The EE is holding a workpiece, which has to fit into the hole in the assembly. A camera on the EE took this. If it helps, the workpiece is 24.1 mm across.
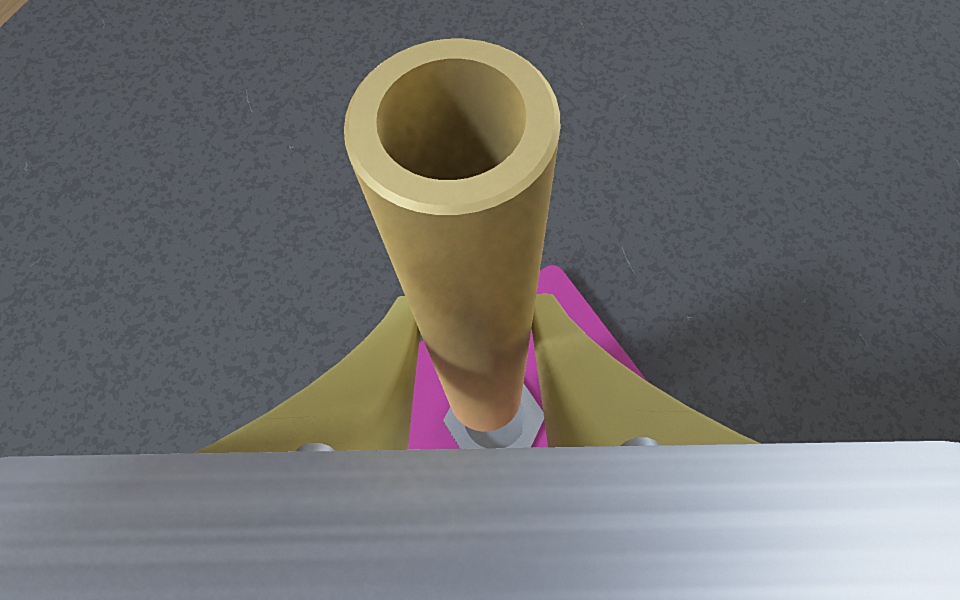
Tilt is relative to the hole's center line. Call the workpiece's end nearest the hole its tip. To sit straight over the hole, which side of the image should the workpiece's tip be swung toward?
Left
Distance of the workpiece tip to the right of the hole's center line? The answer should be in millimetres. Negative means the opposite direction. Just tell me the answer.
-6
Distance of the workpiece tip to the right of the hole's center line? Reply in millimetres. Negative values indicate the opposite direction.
-6
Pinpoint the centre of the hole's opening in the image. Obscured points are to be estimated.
(494, 417)
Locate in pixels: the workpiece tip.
(485, 394)
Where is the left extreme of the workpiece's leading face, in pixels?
(449, 395)
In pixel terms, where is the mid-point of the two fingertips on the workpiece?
(475, 302)
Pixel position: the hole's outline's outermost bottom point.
(494, 449)
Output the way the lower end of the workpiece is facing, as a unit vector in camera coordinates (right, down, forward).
[0.04, 0.37, 0.93]
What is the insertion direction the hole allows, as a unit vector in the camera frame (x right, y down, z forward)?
[-0.03, 0.37, 0.93]
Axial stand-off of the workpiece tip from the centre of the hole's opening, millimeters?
Hard to tell from nearly end-on: roughly 33 to 58 mm. A look from the side would help.
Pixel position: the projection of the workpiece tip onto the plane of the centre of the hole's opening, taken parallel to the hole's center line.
(480, 418)
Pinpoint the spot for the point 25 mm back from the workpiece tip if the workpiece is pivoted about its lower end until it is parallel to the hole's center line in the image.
(488, 376)
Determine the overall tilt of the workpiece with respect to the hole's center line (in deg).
3.8
